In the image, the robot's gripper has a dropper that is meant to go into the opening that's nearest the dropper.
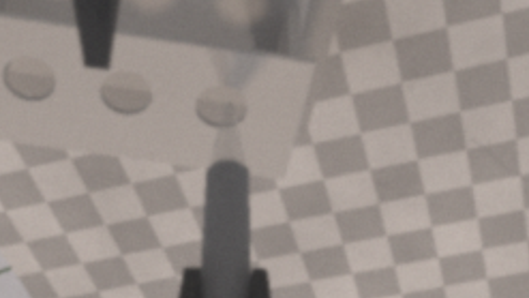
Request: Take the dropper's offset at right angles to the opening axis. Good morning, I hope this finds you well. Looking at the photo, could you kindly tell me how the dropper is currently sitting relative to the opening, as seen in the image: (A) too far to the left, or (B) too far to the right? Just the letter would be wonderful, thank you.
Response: B

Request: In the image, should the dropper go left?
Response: Yes

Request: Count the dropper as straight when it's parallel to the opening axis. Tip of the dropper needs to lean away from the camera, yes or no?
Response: No

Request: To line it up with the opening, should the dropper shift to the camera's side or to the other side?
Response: the other side

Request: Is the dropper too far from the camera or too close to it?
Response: Too close to the camera, by 2.1 mm.
